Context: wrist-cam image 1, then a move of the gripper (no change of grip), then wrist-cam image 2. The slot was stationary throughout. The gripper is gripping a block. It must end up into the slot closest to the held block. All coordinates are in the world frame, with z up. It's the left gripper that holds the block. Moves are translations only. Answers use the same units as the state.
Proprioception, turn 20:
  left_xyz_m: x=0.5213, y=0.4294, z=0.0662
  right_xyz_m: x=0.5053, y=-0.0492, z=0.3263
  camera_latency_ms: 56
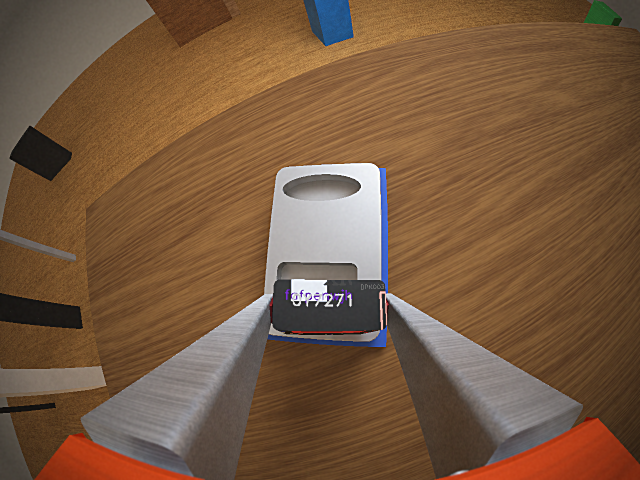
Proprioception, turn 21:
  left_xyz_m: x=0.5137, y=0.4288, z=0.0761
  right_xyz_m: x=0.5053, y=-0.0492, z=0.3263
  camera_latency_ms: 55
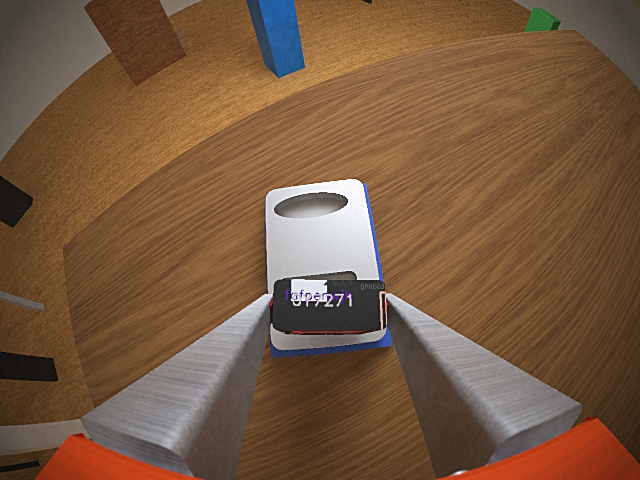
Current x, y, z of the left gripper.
x=0.5137, y=0.4288, z=0.0761
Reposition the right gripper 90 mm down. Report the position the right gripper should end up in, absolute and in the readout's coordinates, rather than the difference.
x=0.5053, y=-0.0492, z=0.2363
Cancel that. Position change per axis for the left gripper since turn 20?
x=-0.0076, y=-0.0006, z=0.0099
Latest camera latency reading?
55 ms
